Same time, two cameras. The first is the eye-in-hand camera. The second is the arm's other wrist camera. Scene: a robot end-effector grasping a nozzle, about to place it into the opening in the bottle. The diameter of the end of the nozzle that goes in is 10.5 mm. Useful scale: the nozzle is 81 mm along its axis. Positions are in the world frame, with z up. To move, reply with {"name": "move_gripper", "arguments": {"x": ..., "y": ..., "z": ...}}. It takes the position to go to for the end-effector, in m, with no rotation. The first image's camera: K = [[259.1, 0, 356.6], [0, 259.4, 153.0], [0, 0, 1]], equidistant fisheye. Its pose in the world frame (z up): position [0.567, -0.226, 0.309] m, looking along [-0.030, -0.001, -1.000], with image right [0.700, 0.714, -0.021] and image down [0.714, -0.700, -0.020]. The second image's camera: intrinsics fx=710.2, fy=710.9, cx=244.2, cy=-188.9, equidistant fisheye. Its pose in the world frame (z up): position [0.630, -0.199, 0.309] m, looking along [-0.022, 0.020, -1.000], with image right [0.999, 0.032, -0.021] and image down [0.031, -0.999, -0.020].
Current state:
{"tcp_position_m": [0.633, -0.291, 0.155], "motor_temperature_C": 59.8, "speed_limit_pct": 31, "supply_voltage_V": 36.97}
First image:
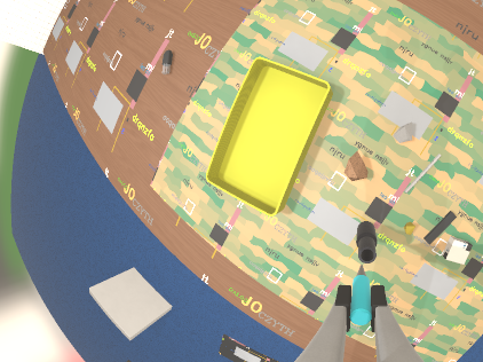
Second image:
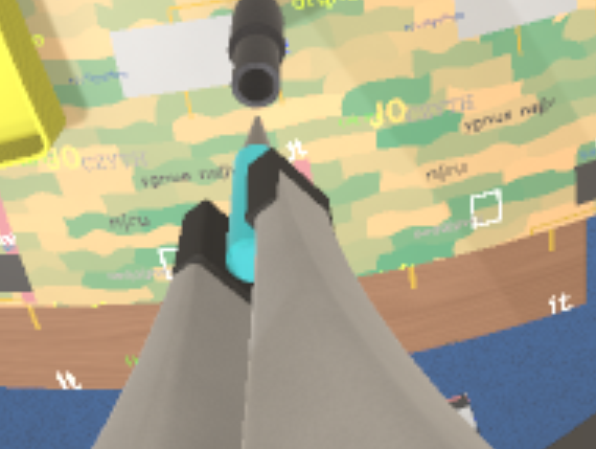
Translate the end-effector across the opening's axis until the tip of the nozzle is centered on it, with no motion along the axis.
{"name": "move_gripper", "arguments": {"x": 0.632, "y": -0.283, "z": 0.155}}
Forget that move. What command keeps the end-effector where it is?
{"name": "move_gripper", "arguments": {"x": 0.633, "y": -0.291, "z": 0.155}}
